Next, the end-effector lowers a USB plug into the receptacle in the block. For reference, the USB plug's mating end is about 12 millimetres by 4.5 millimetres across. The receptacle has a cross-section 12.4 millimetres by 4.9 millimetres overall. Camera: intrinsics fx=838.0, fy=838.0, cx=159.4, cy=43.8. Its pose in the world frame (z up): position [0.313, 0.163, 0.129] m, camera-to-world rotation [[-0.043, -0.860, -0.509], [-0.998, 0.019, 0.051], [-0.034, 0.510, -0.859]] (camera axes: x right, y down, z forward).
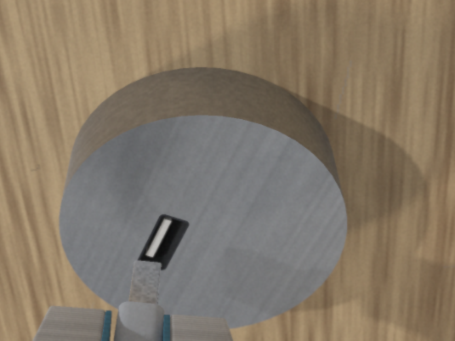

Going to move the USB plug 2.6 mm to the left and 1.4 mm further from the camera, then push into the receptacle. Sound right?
Not yet. That move goes the wrong way. Swing the USB plug's rear end 2° to the right and 2° further from the camera, pivoting on its tip. Roll it 17° clockwise, as seen from its rear end. Move the USB plug 2.6 mm to the right and 1.4 mm further from the camera. Then push it straight in.
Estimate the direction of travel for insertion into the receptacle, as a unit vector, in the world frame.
[0.00, 0.00, -1.00]
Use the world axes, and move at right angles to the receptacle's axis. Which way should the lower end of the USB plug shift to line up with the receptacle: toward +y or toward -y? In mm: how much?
-y, 2.4 mm
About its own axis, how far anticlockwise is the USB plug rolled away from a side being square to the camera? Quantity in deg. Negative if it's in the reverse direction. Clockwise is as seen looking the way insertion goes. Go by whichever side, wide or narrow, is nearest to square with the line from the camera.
2
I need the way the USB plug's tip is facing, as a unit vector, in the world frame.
[-0.04, -0.04, -1.00]
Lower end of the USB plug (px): (145, 287)
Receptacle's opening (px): (162, 242)
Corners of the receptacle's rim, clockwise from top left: (162, 215), (187, 223), (163, 269), (138, 261)
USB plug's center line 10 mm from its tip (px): (140, 333)
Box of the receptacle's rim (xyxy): [138, 215, 187, 269]
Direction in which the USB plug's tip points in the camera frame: [0.07, -0.47, 0.88]
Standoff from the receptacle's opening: 12.1 mm
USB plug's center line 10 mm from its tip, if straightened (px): (142, 334)
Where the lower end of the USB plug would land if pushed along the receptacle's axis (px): (149, 236)
